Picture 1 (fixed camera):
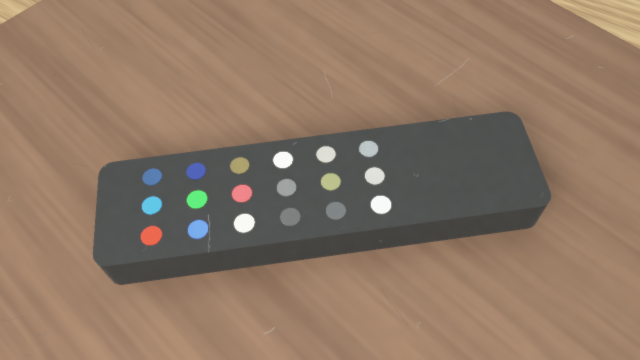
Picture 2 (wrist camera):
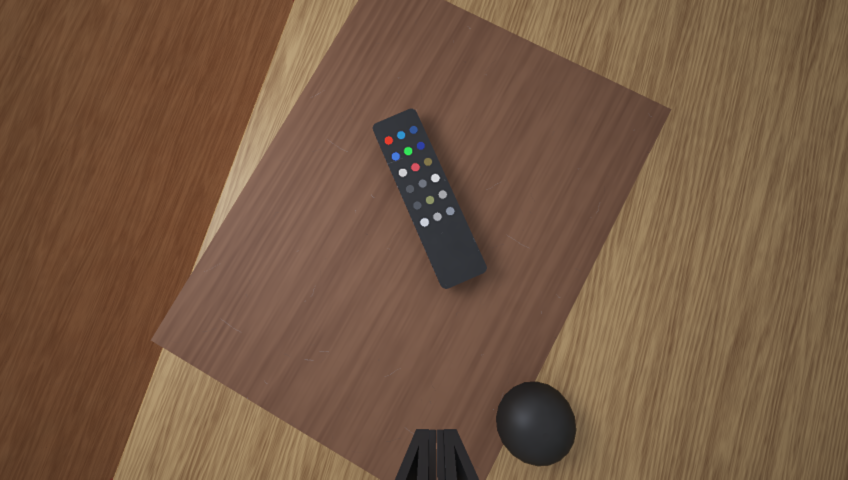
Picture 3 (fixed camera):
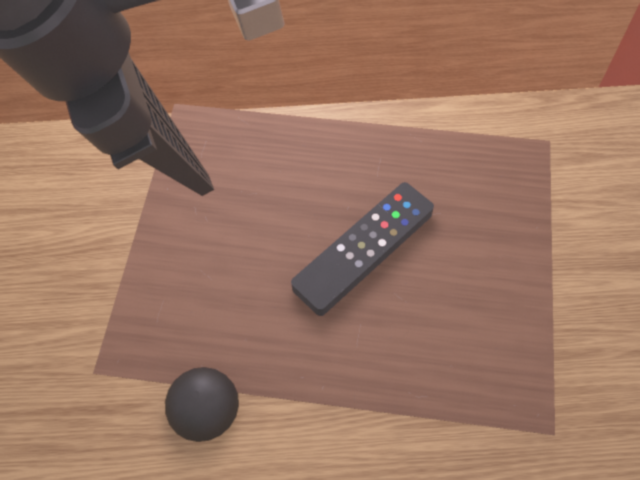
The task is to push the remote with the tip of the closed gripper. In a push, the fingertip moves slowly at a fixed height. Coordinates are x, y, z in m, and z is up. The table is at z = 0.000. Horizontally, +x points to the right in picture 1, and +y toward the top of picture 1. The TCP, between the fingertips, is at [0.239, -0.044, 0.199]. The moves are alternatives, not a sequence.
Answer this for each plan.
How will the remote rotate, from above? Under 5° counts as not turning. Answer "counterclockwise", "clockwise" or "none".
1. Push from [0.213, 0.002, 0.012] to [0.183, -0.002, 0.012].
none
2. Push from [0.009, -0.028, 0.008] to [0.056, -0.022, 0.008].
none
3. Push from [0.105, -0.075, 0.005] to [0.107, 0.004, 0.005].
clockwise
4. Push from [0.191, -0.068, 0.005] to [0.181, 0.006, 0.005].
counterclockwise
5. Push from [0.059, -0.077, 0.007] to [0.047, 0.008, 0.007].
clockwise
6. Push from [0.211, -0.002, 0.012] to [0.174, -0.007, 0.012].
none
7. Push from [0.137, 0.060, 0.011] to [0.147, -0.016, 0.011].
clockwise
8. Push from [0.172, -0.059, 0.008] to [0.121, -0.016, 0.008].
counterclockwise
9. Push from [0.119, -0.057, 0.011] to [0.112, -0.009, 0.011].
none
